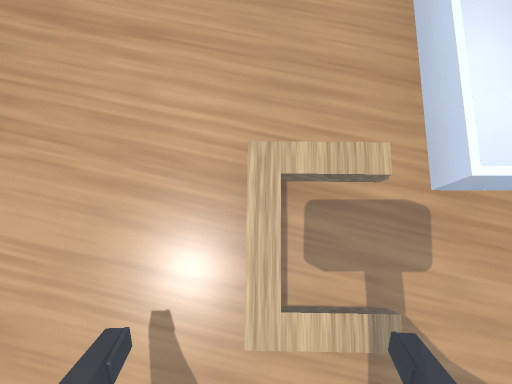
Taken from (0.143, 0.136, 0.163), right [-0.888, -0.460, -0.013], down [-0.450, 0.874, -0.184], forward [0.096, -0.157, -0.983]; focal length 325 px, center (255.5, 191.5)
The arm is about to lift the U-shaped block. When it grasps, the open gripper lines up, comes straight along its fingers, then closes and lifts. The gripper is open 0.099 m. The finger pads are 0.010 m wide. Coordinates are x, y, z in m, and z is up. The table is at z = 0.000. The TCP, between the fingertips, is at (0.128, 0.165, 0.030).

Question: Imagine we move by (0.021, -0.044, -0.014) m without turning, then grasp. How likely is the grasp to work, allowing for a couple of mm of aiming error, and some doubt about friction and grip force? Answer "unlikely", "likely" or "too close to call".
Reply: too close to call

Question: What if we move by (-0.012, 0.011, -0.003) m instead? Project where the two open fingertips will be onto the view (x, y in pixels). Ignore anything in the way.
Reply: (145, 376) and (403, 381)

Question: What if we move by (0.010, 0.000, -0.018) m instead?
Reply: (127, 314) and (351, 317)

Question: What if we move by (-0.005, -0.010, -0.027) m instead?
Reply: (173, 307) and (385, 310)
